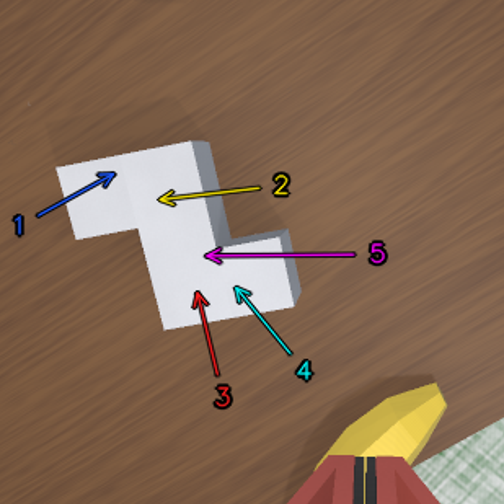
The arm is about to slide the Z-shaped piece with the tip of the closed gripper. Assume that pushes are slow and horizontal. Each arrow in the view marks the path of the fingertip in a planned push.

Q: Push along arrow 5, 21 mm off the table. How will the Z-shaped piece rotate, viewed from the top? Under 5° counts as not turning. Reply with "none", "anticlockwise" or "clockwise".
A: clockwise
